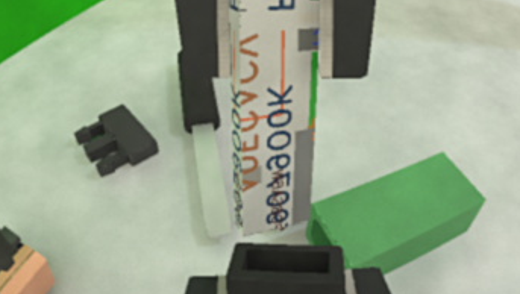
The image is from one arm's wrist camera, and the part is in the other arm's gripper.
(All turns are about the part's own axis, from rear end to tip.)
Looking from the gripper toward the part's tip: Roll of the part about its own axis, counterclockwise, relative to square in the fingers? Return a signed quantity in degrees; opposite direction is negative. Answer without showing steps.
27
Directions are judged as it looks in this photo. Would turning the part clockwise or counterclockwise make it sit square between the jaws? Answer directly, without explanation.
Clockwise
